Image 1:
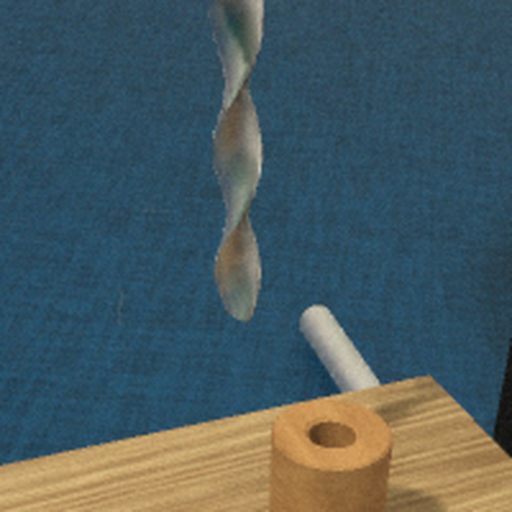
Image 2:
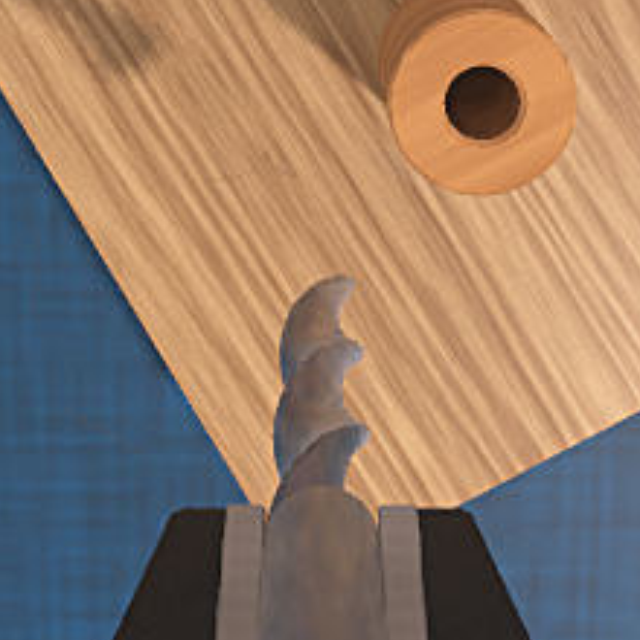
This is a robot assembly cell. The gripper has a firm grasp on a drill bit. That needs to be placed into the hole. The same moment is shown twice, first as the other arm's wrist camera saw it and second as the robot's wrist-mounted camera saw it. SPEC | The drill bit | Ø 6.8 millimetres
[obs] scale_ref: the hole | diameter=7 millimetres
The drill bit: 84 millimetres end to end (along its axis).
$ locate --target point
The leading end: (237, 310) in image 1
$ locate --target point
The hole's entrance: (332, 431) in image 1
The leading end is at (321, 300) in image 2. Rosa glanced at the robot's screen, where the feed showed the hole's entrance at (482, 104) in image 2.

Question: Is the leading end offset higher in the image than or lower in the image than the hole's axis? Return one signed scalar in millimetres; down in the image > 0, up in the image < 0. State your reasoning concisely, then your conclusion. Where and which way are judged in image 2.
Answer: Leading end at (321, 300), hole at (482, 104)
Gap along the axis ≈ 9.8 mm
Pushed straight in, it lands at (321, 268)
Its miss has a component of 164.6 px down in the image
Scale that way ≈ 10.56 px/mm
Offset = 164.6 / 10.56 = 15.6 mm
So: 15.6

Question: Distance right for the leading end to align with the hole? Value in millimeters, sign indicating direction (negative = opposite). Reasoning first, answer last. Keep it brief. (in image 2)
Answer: Leading end at (321, 300), hole at (482, 104)
Gap along the axis ≈ 9.8 mm
Pushed straight in, it lands at (321, 268)
Its miss has a component of 159.8 px left
Scale that way ≈ 10.84 px/mm
Offset = 159.8 / 10.84 = 14.7 mm
So: 14.7
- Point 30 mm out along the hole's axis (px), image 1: (346, 230)
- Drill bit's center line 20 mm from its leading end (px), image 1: (236, 174)
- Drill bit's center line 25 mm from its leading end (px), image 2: (321, 404)
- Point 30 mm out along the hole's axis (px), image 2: (522, 179)
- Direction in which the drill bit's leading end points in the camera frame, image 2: [0.00, -0.17, 0.98]
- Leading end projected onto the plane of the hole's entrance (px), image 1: (237, 368)
